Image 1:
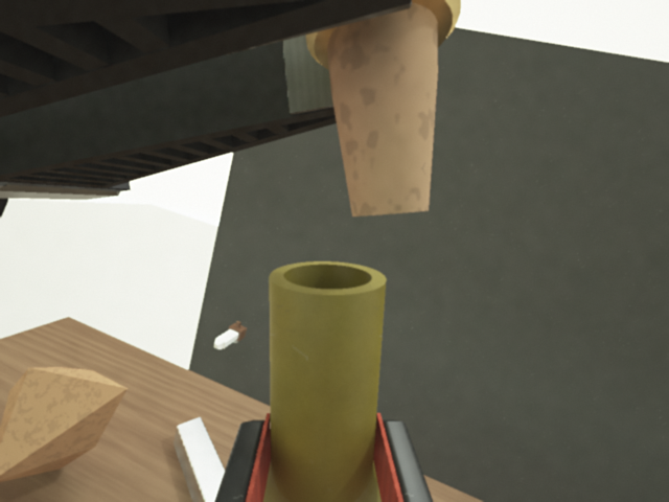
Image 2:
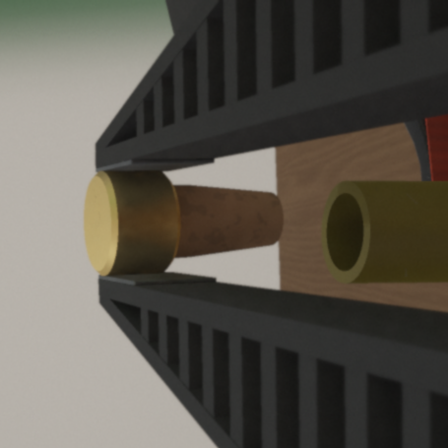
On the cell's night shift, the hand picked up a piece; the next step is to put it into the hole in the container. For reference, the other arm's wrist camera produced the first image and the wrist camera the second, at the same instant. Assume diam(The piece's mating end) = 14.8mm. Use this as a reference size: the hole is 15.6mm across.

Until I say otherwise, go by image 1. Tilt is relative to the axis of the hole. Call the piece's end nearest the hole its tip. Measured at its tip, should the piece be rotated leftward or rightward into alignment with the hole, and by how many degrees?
Leftward, 7°

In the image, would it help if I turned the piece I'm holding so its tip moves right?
No

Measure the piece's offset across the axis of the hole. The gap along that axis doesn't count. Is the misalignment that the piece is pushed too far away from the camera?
No

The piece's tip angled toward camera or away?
toward

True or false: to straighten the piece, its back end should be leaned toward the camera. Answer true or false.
true

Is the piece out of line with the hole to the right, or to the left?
right

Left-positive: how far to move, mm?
10 mm

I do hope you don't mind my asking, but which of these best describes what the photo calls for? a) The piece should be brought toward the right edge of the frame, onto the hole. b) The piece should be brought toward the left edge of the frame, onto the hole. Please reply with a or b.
b
